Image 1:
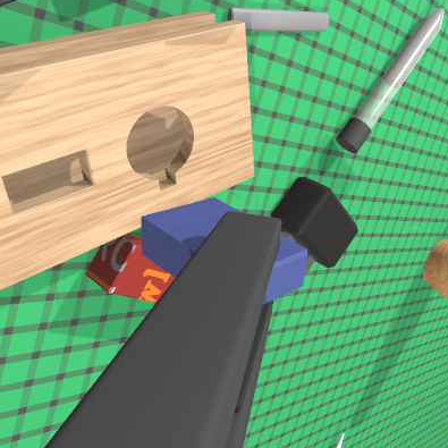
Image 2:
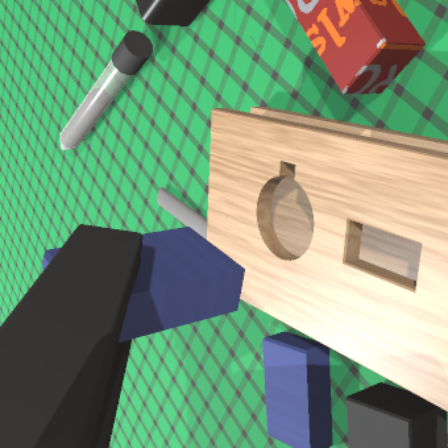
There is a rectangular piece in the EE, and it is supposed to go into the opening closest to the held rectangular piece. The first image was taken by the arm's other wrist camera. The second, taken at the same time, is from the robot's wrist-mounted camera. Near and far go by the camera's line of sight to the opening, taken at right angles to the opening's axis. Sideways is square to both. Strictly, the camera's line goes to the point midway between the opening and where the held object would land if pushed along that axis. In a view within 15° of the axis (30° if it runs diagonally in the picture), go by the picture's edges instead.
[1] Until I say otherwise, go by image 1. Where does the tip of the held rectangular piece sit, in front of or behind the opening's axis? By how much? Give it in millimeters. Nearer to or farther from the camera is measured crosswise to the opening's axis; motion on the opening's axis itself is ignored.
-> Behind, 7.1 mm
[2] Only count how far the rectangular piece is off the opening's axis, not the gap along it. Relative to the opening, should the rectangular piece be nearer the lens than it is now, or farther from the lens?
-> Nearer
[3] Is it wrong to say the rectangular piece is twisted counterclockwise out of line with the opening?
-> Yes
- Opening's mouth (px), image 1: (51, 182)
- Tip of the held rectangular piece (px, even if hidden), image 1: (177, 223)
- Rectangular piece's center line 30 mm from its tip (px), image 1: (262, 276)
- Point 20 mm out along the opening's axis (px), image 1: (91, 210)
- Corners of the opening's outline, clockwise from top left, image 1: (2, 177), (85, 150), (93, 185), (14, 215)
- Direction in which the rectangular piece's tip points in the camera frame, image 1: [-0.77, -0.37, 0.52]
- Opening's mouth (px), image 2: (379, 253)
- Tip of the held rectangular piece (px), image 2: (215, 266)
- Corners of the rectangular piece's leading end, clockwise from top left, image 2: (193, 230), (245, 269), (238, 304), (189, 263)
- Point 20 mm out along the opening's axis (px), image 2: (318, 268)
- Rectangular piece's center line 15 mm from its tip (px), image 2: (153, 279)
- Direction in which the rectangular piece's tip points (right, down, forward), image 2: [0.79, -0.14, 0.60]
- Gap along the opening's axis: 39.0 mm
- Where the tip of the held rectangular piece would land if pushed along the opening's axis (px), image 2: (344, 238)
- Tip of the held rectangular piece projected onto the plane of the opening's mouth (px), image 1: (92, 169)
